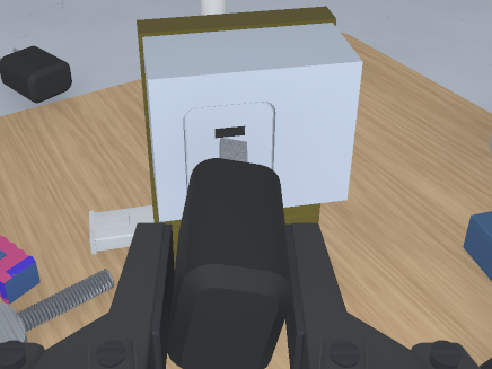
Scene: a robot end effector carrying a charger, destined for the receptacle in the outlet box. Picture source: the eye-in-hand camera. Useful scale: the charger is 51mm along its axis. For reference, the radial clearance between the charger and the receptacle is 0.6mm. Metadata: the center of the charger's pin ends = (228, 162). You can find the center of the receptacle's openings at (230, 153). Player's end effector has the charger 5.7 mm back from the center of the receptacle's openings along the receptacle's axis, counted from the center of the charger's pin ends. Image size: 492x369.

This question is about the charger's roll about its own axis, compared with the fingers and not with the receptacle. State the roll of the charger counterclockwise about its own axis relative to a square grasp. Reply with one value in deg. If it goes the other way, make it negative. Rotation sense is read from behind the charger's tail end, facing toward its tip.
-11.2
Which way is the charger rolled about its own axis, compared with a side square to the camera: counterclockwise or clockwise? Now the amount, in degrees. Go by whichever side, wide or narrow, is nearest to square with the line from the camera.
11.2° clockwise
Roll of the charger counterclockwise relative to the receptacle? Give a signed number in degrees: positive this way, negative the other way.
-11.6
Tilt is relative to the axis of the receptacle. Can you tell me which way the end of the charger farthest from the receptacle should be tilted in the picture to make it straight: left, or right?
Right
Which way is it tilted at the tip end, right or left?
right
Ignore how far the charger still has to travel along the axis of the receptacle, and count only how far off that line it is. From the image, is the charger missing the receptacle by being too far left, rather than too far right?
Yes
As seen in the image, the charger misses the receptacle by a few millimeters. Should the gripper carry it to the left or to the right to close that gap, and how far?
To the right, 1.2 mm
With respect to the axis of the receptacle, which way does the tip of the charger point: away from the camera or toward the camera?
Away
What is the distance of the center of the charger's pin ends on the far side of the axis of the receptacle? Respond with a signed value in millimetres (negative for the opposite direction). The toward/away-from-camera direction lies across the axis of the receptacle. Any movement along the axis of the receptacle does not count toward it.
-1.6
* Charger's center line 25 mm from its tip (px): (228, 232)
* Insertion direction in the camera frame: [-0.17, -0.50, 0.85]
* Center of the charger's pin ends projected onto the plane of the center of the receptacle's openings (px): (224, 149)
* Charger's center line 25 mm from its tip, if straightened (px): (248, 232)
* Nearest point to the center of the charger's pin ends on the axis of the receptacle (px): (234, 166)
